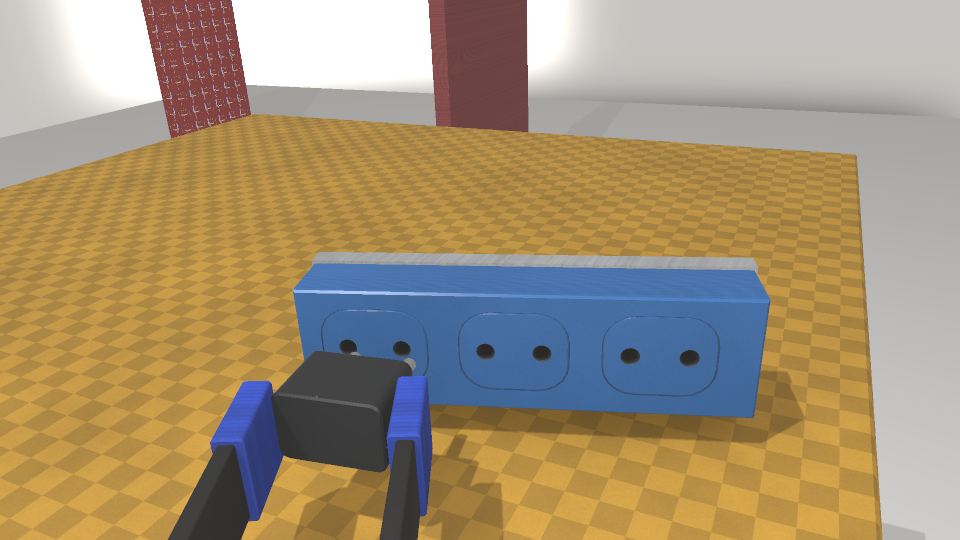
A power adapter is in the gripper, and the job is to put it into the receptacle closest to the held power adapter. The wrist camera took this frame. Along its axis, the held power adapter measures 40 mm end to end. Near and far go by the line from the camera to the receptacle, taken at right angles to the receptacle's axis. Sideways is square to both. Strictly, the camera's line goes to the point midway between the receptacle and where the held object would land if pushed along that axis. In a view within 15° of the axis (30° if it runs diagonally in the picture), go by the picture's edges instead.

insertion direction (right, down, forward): [0.12, -0.40, 0.91]
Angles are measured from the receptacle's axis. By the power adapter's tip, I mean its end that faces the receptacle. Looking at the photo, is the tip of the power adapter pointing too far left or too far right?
It's pointing too far right.
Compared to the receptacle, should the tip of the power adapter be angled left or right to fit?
Left.
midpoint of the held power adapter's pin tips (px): [383, 359]
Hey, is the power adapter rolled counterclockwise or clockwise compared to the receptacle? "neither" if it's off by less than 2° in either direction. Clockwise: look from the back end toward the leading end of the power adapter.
neither
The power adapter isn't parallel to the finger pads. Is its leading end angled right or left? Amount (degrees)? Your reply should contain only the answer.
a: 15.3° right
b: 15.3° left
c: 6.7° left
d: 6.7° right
a
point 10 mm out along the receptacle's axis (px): [366, 363]
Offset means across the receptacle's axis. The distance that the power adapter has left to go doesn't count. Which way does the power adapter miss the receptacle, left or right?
right
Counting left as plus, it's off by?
-4.2 mm
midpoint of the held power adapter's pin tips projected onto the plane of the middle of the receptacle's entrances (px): [390, 344]
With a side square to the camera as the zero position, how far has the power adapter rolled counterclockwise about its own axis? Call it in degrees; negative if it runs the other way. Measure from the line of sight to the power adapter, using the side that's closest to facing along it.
35.8
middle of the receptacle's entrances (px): [374, 348]
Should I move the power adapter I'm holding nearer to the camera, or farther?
I should move it farther.
